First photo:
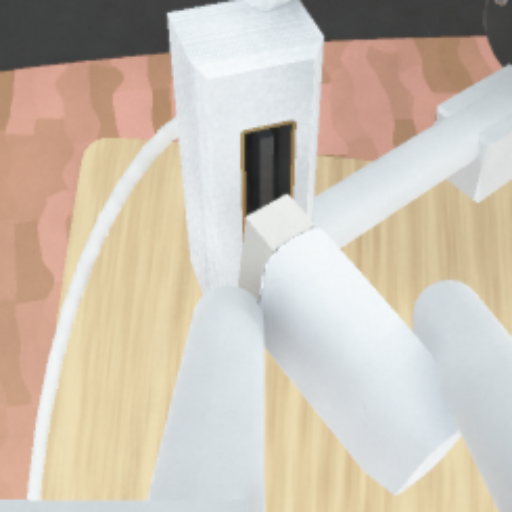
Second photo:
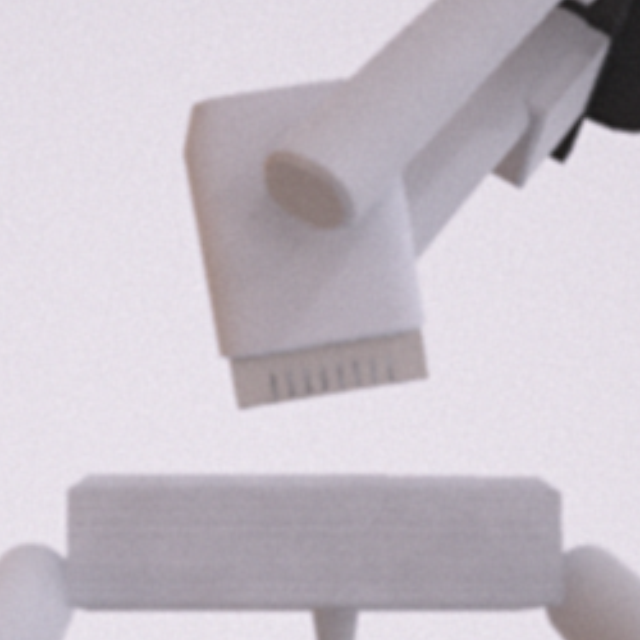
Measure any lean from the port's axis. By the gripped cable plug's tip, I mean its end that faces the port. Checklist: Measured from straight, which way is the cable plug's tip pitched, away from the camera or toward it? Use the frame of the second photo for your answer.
The tip is pitched 20° away from the camera.
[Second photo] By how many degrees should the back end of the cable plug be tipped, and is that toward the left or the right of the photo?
8°, toward the right.
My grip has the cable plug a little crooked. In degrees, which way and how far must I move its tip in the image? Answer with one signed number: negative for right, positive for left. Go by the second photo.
8°
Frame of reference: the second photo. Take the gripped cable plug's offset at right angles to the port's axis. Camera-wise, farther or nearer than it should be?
Farther
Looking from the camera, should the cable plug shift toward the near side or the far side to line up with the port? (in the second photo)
Near side
